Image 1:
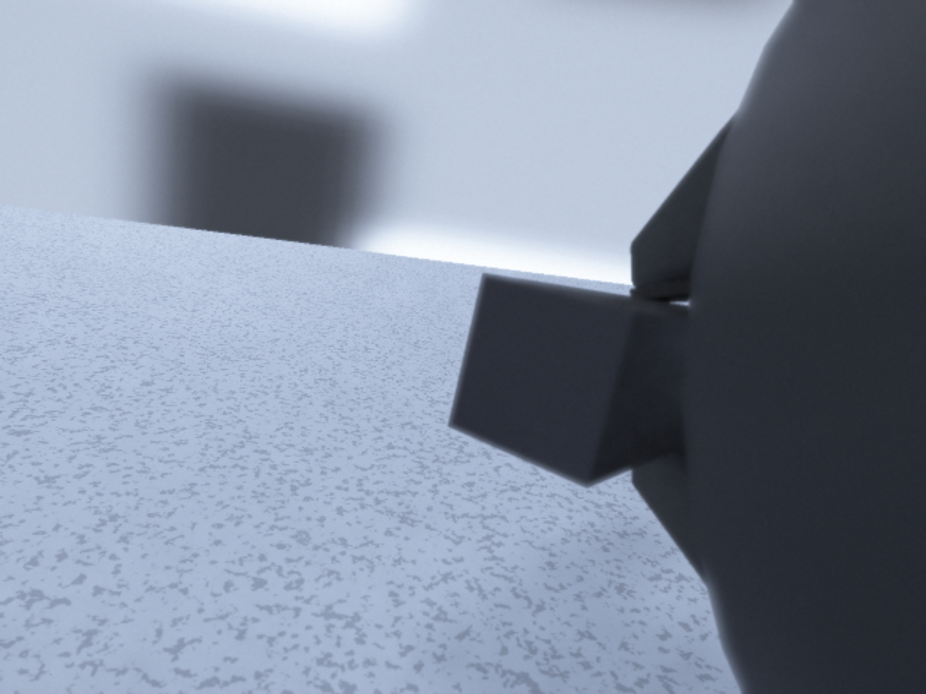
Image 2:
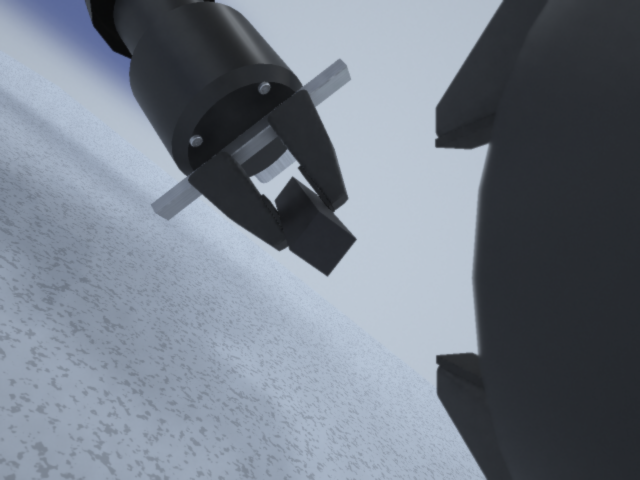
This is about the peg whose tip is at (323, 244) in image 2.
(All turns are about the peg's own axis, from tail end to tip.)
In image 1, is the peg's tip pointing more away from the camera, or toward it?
away
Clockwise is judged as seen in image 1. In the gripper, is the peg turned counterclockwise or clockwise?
clockwise
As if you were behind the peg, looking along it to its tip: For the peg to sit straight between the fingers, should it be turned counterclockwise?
yes
